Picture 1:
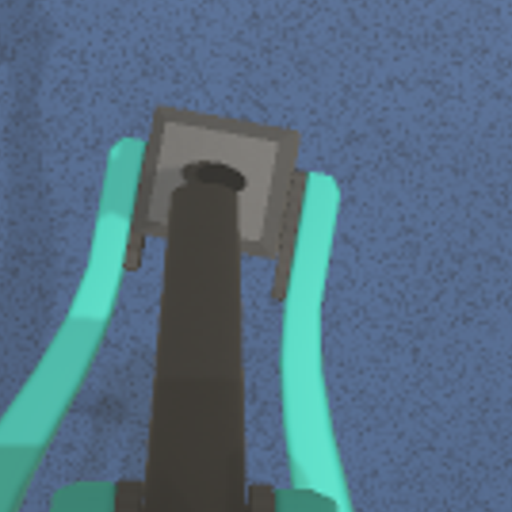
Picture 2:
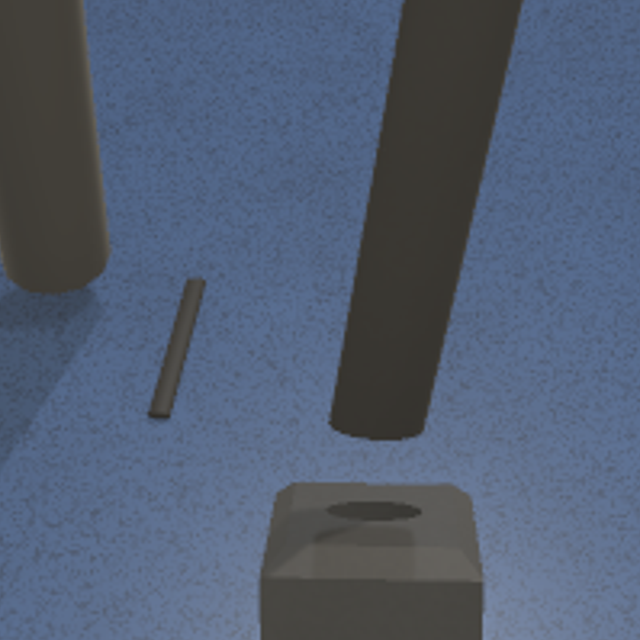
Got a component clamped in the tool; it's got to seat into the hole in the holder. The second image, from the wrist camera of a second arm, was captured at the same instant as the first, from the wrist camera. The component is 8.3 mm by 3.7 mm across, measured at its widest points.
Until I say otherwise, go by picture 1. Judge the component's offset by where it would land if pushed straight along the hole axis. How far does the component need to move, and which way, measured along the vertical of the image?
2.3 mm toward the top
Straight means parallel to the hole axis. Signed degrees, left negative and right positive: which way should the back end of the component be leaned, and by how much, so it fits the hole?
-4°
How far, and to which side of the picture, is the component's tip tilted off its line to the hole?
4° to the left
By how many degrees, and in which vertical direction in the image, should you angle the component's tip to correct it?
21° down
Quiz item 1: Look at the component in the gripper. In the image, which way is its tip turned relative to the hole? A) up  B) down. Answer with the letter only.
A
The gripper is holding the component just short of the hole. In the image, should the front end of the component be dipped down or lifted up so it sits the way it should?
down
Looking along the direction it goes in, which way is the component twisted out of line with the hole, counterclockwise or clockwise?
It's twisted 8° counterclockwise out of line.
